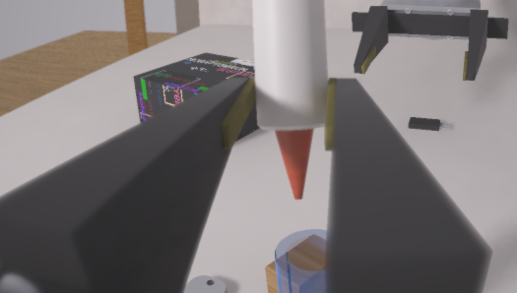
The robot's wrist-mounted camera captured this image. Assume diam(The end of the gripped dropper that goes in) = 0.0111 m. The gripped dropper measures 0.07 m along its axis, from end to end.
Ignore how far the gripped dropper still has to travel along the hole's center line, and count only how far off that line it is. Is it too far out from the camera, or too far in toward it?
Too far out from the camera, 1.8 mm.
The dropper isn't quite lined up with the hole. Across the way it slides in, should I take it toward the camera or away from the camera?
toward
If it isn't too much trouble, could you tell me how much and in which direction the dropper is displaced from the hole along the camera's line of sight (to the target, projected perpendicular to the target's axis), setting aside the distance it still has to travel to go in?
1.8 mm away from the camera
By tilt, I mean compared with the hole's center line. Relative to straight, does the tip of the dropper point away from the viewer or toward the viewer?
toward
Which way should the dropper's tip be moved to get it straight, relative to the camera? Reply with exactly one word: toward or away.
away
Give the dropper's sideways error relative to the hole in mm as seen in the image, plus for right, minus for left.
-3.8 mm
